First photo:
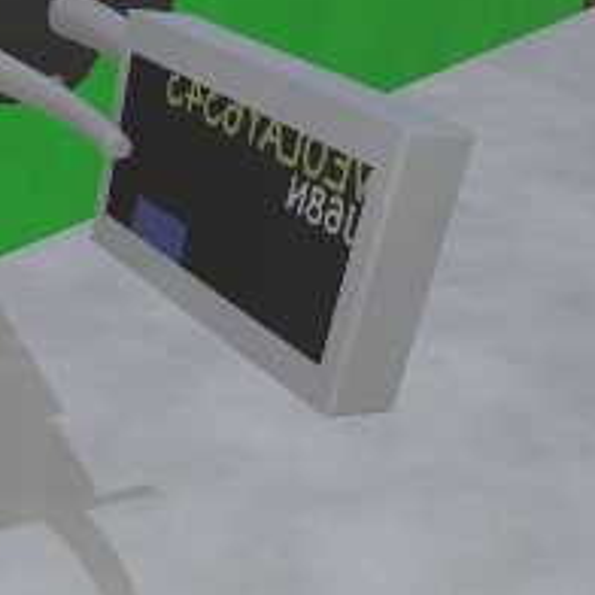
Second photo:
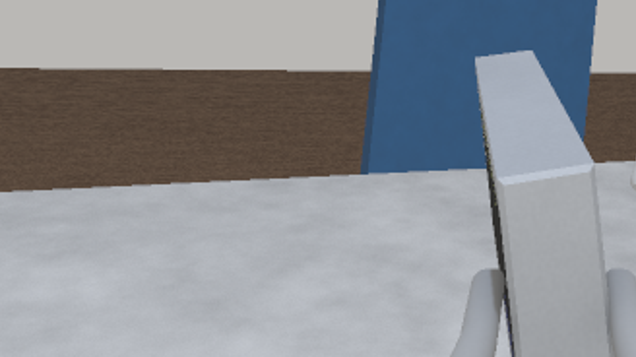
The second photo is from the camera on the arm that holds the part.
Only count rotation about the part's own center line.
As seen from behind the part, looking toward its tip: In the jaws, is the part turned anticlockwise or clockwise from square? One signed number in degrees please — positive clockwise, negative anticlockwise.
-6.1

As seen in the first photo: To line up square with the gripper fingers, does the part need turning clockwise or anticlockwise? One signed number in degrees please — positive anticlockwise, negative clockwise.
6.1
